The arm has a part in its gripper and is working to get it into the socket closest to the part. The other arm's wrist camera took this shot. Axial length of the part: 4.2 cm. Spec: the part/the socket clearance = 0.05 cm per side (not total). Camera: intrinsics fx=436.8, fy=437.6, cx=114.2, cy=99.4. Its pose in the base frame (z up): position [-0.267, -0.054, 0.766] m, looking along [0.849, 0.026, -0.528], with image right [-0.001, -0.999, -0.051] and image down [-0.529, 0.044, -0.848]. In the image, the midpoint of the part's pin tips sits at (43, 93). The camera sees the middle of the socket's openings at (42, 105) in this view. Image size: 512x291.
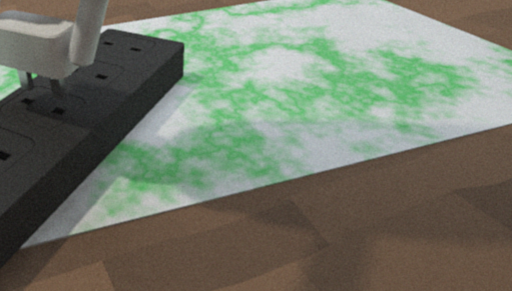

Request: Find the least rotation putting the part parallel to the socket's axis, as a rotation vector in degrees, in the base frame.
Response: [1, 2, 0]
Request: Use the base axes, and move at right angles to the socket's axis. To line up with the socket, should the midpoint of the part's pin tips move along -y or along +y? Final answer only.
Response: +y
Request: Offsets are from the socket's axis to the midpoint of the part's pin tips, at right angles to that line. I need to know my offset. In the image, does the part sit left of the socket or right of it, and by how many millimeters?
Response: Right of it, 1.6 mm
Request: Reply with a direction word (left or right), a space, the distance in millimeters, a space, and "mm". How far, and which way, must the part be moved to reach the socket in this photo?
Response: left 1.6 mm
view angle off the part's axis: 58.5°
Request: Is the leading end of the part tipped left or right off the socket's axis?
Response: right
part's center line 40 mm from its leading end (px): (30, 25)
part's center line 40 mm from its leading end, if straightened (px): (32, 23)
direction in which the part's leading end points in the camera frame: [0.07, 0.83, 0.55]
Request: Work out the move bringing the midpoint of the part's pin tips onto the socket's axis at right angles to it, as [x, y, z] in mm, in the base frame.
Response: [-1.1, 1.4, 0.0]
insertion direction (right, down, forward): [0.05, 0.85, 0.53]
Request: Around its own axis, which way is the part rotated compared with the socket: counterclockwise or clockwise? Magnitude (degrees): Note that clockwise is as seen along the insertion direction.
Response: counterclockwise, 1.6°
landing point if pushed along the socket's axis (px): (45, 104)
